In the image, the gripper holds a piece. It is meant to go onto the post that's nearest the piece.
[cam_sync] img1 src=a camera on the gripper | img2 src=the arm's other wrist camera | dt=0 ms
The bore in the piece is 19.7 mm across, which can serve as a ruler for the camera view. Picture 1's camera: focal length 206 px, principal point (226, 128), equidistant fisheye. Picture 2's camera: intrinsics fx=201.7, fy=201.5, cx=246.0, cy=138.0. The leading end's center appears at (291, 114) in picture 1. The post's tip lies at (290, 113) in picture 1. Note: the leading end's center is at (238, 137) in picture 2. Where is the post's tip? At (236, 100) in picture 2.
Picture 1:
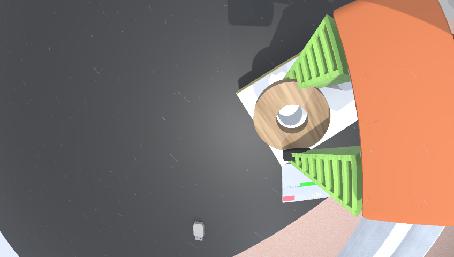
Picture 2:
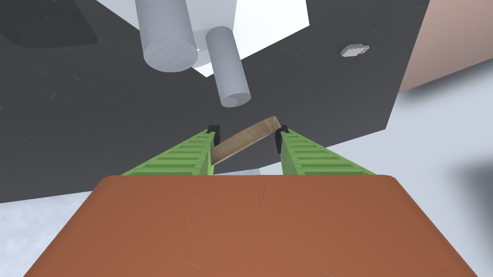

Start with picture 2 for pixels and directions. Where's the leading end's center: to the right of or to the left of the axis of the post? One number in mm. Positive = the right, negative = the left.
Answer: -4.0
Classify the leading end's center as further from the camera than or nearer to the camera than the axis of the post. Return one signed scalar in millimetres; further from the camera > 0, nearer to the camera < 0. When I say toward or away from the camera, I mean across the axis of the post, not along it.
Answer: +2.6
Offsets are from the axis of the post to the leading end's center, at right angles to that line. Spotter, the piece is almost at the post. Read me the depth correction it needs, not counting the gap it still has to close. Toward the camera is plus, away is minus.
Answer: +2.6 mm
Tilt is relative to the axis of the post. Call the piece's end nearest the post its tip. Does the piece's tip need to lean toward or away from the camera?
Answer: It needs to lean away from the camera.
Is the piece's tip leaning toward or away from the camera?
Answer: It's leaning toward the camera.
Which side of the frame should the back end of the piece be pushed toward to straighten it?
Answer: Left
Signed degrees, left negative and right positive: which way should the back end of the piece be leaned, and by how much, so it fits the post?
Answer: -15°
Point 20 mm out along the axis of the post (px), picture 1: (296, 119)
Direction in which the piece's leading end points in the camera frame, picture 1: [0.22, -0.51, 0.83]
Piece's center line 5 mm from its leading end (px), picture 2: (242, 144)
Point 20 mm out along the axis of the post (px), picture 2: (244, 132)
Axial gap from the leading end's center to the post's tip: 21.2 mm
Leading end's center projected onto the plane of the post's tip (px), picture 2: (230, 104)
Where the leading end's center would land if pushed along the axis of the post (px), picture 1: (286, 109)
